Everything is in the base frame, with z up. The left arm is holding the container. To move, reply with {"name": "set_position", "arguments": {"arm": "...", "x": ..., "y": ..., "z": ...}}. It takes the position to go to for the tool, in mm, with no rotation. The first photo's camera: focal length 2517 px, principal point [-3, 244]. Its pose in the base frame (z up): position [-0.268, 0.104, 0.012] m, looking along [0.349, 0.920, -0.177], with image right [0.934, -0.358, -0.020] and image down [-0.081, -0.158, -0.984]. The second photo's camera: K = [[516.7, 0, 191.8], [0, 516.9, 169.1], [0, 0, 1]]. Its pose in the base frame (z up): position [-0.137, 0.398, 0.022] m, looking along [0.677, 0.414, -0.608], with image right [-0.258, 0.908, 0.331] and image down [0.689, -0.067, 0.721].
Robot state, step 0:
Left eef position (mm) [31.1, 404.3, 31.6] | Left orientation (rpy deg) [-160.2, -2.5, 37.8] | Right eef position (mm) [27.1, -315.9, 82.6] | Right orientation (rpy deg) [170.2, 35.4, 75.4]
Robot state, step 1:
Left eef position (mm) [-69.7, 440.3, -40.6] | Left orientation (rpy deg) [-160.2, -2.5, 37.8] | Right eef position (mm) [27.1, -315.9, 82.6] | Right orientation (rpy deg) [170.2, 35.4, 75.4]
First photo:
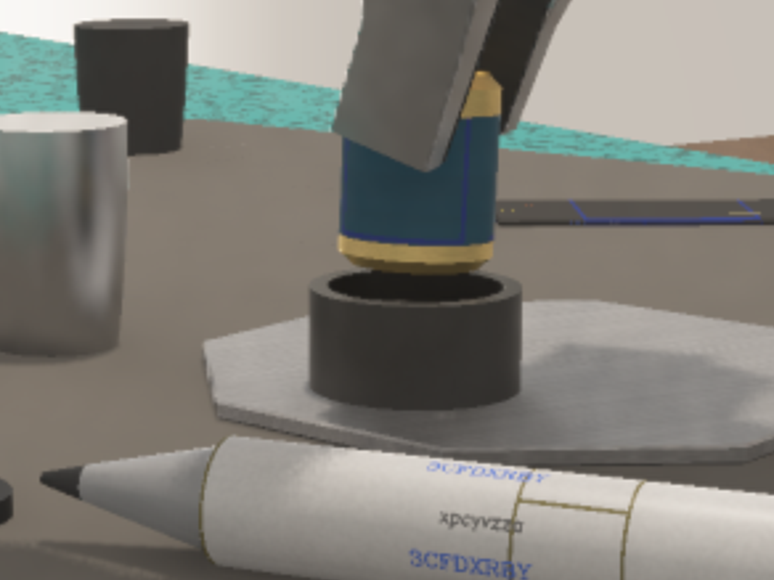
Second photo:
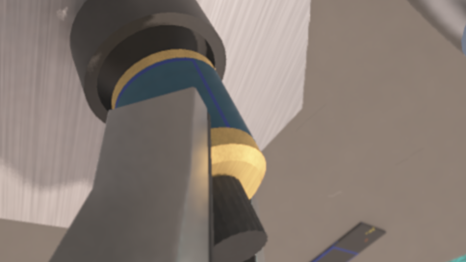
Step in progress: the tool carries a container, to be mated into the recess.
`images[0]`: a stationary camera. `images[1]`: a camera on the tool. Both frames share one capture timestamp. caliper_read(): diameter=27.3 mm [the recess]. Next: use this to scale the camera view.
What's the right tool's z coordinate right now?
82.6
